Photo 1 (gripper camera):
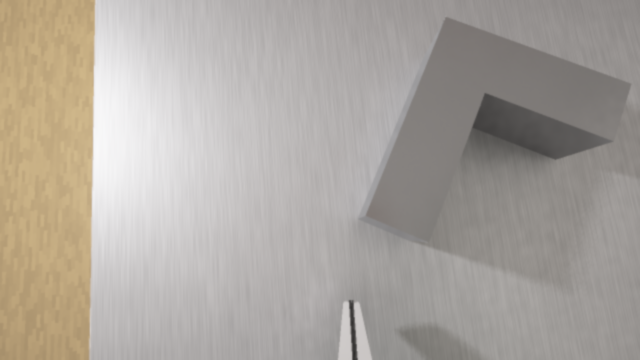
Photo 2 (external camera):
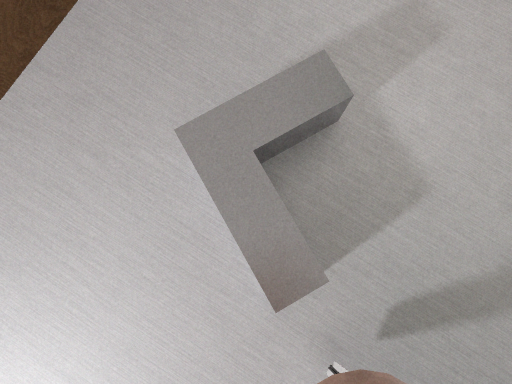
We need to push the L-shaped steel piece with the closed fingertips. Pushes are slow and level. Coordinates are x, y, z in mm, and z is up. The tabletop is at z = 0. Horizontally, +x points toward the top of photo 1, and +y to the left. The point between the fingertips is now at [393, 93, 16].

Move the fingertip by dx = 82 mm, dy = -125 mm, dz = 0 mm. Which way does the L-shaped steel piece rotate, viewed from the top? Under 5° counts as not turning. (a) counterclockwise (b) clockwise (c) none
a

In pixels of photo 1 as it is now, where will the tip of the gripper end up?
[623, 120]

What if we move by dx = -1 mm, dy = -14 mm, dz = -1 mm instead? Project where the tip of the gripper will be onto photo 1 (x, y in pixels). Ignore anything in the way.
[382, 309]
